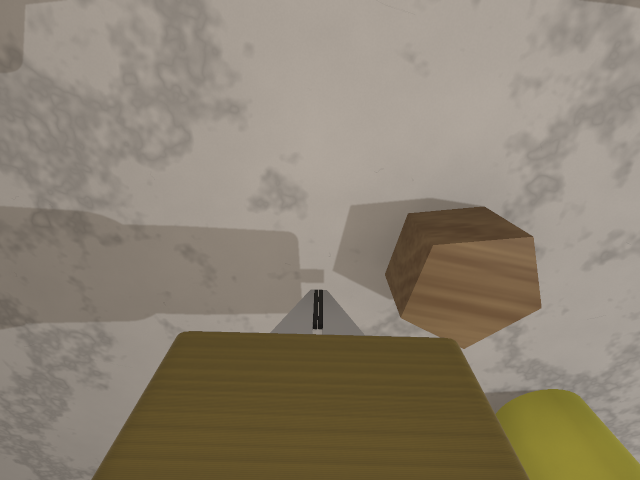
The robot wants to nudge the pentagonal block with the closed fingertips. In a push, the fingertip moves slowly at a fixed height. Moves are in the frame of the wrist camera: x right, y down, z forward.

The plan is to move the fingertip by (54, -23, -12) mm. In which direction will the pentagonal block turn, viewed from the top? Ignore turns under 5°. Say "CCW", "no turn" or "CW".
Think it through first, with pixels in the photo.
The push goes from (318, 292) to (422, 252).
In the photo, it goes mostly right.
The center of mass is at (455, 272). Projected to the push's height, it's at (452, 269).
The push's line passes above the center of mass.
Pushing right, above the center of mass, turns it clockwise.
Answer: CW

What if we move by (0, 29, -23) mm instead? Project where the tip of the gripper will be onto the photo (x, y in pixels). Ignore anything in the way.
(318, 361)

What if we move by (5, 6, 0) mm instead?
(328, 302)

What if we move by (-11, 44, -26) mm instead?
(295, 396)
